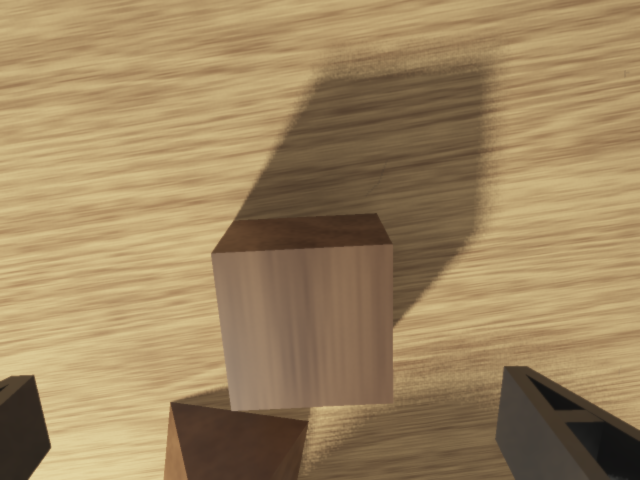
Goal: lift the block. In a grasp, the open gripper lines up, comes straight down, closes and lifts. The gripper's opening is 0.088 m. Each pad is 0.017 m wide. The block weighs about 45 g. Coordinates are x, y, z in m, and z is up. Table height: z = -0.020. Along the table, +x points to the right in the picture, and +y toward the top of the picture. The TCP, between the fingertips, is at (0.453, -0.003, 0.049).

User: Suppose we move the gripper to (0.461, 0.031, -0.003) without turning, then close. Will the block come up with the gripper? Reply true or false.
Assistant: false

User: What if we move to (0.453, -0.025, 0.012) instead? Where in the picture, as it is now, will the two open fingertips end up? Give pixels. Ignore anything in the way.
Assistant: (132, 388) and (440, 382)

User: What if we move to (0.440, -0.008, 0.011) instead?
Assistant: (79, 334) and (397, 329)

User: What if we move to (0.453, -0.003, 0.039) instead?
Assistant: (72, 378) and (479, 371)
